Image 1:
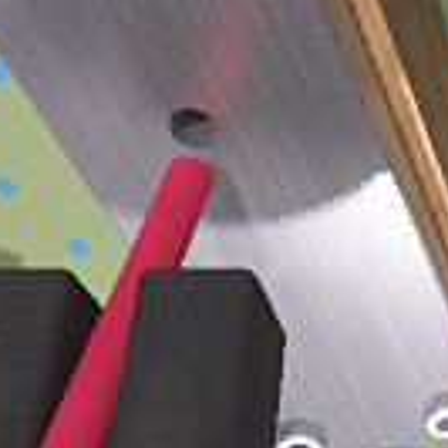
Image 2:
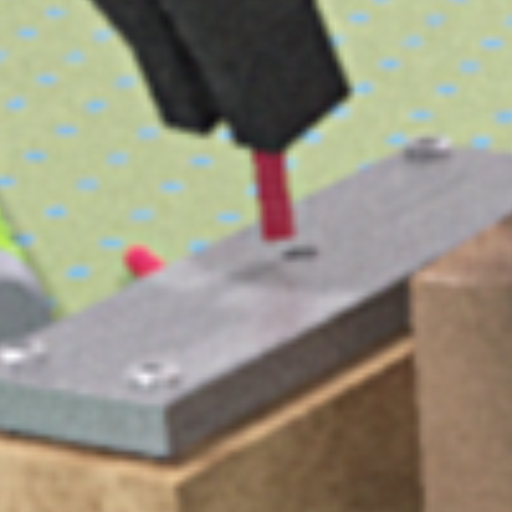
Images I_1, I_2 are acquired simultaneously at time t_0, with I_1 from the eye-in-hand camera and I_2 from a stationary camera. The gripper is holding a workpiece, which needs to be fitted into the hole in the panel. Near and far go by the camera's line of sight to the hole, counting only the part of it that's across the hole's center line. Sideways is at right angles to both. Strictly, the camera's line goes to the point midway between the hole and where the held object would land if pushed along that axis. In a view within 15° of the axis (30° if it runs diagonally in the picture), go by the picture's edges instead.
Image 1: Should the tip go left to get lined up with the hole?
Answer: Yes
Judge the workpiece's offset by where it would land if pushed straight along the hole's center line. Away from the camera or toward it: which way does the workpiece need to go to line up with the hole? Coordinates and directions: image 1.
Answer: toward
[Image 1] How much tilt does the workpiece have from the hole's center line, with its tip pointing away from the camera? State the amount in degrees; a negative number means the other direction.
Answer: -3
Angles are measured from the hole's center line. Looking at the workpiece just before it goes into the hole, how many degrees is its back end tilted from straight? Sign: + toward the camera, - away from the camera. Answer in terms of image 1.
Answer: -3°
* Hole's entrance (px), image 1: (193, 128)
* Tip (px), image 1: (191, 174)
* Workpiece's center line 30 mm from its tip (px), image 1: (86, 424)
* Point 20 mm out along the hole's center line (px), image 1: (139, 266)
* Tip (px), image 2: (279, 236)
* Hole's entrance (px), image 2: (300, 253)
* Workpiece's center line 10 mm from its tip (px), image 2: (269, 163)
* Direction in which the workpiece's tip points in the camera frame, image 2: [0.11, 0.94, 0.34]
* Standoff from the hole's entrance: 3.2 mm
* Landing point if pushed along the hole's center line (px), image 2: (280, 260)
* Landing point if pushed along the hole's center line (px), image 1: (198, 155)
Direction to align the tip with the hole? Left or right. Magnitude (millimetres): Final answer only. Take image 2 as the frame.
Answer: Right, 2.6 mm
